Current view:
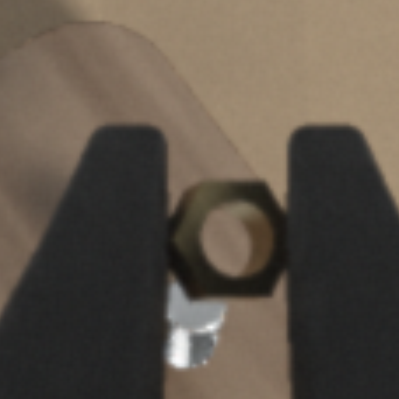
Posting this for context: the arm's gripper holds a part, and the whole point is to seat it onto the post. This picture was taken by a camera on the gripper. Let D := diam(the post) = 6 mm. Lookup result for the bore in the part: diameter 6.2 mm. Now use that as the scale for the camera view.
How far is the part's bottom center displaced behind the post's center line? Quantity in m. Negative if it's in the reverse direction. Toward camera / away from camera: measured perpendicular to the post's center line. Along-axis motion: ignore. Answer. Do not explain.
0.0002
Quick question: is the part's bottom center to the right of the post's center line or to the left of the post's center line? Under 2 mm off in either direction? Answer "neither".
neither
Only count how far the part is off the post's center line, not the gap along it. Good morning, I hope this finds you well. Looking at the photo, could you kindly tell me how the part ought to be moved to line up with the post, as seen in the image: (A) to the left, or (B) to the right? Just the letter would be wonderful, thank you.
A
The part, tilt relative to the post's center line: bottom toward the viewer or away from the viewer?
away
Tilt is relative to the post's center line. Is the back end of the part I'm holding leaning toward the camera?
Yes.
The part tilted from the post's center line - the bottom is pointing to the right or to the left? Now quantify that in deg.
left, 17.7°
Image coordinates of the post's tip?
x=195, y=302
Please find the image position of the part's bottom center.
x=216, y=245
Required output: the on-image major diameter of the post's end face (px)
61 px
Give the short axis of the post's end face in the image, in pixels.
58 px
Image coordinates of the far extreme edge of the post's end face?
x=201, y=273
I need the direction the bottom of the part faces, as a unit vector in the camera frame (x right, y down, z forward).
[-0.34, 0.16, 0.92]
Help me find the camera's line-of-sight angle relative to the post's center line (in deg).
17.9°
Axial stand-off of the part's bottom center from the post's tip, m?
0.0158 m
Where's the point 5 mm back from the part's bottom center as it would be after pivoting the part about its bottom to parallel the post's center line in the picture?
x=221, y=225
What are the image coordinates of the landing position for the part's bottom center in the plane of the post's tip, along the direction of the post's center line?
x=204, y=302
